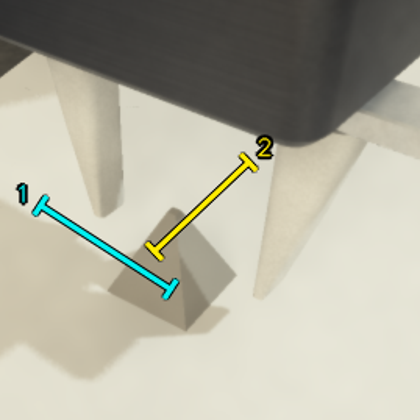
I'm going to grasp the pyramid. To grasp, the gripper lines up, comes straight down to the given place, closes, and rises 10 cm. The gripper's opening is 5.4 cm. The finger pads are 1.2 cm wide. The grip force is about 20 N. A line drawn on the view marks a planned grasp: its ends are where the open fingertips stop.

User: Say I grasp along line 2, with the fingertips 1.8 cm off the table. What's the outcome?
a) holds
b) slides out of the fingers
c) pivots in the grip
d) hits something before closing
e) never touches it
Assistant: a
